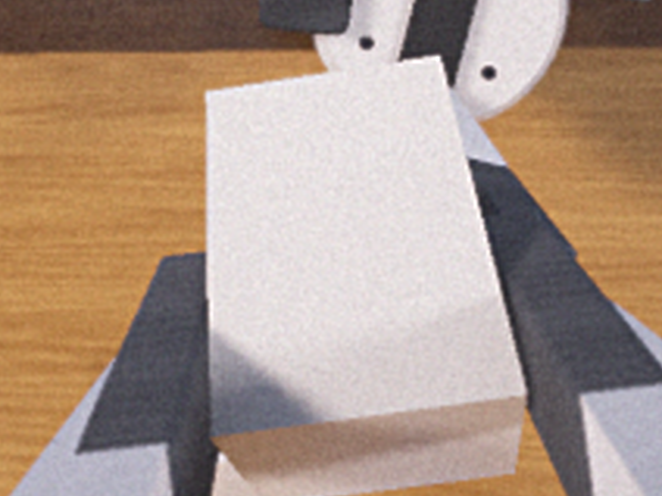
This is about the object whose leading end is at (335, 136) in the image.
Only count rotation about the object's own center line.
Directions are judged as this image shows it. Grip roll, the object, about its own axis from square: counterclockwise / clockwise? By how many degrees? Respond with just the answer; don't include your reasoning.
Counterclockwise, 3 deg

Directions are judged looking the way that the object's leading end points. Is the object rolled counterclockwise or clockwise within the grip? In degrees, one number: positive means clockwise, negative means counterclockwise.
-3
